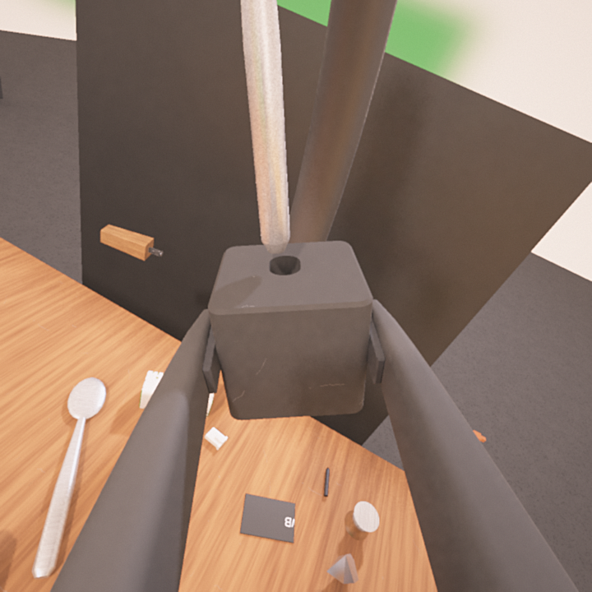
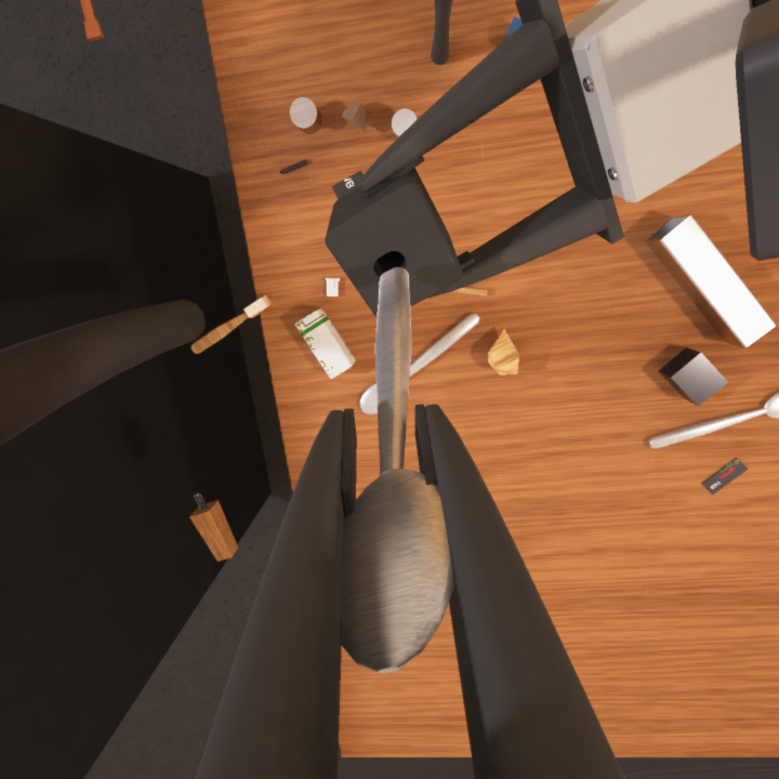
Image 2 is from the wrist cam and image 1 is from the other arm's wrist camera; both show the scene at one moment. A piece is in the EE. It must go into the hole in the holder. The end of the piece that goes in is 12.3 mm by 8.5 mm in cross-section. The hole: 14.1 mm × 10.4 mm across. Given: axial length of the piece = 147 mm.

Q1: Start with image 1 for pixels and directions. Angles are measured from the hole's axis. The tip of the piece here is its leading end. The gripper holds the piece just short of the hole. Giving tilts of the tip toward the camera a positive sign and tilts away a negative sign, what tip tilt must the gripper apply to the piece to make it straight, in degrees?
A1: -2°
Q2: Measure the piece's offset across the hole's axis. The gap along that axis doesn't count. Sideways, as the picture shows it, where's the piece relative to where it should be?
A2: Too far left
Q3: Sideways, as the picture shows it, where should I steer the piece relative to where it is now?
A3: Further right
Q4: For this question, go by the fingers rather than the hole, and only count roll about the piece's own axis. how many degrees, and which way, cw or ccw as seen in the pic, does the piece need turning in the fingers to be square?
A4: 26° cw
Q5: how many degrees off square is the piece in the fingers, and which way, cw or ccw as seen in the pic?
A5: 26° ccw
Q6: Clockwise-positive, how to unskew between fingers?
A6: +26°
